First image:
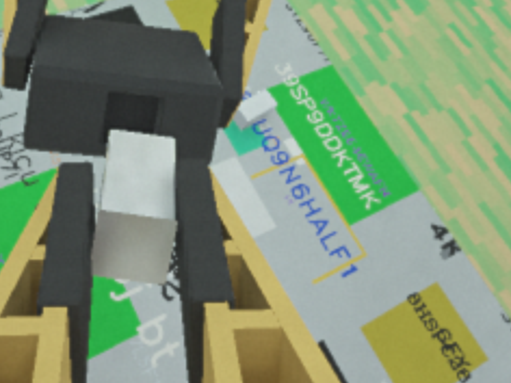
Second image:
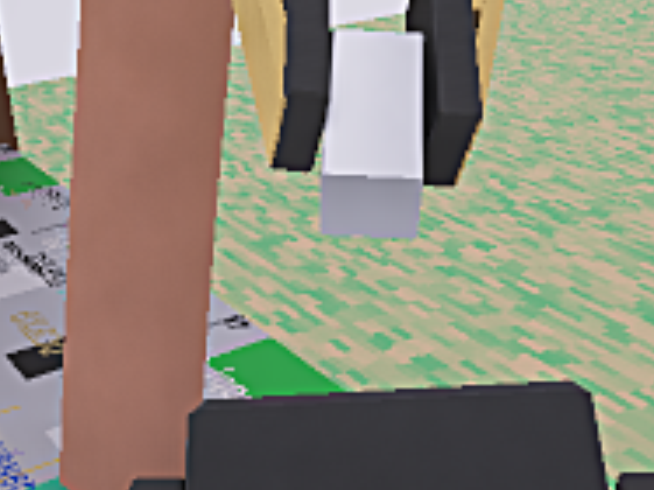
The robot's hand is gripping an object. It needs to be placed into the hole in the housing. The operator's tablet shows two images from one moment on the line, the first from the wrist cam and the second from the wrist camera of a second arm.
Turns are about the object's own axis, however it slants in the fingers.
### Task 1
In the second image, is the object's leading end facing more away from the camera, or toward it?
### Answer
Toward

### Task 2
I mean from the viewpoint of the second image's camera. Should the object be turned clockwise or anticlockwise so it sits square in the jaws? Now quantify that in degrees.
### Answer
9.0° clockwise

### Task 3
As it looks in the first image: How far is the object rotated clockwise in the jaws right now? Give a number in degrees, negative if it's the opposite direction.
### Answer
+9.0

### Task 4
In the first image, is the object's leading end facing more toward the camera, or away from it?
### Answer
Away

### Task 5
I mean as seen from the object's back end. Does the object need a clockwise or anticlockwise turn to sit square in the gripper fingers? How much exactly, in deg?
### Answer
9.0° anticlockwise
